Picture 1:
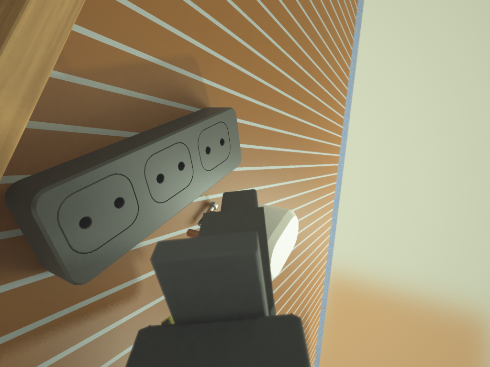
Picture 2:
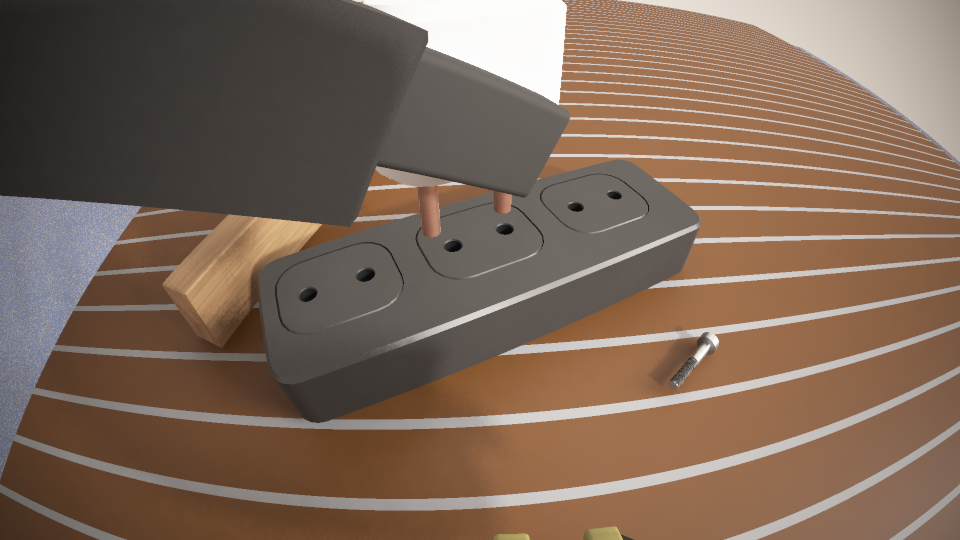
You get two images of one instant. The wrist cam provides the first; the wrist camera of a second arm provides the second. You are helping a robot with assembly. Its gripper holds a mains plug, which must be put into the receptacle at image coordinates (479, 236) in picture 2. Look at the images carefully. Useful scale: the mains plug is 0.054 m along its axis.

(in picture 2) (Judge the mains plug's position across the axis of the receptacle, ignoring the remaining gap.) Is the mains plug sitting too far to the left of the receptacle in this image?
Yes
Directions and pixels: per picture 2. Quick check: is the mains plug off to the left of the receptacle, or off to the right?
It's off to the left.
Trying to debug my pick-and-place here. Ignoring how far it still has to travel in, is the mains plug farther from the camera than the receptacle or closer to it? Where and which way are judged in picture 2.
Closer
